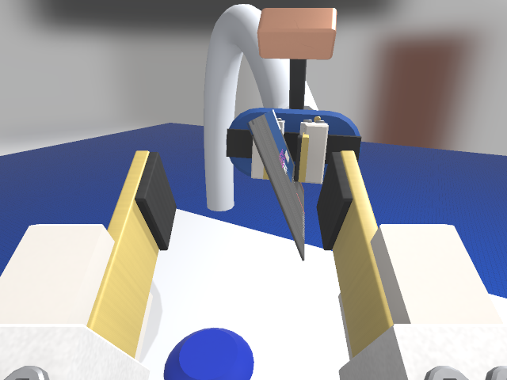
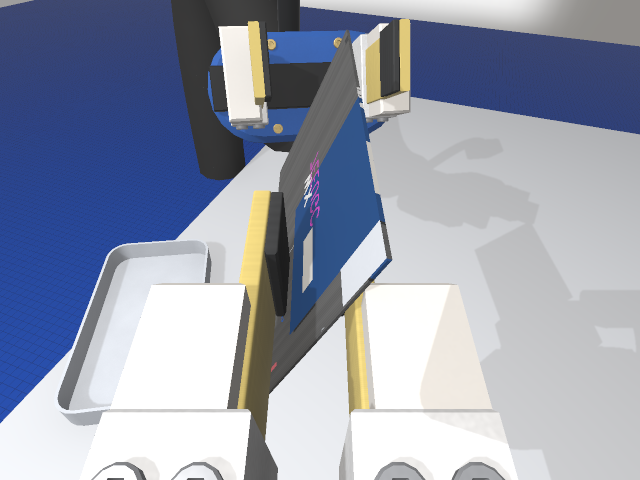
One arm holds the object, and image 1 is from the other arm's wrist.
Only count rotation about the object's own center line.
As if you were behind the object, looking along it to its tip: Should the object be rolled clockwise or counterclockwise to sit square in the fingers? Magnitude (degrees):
counterclockwise, 25°
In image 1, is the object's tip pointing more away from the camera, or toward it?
toward
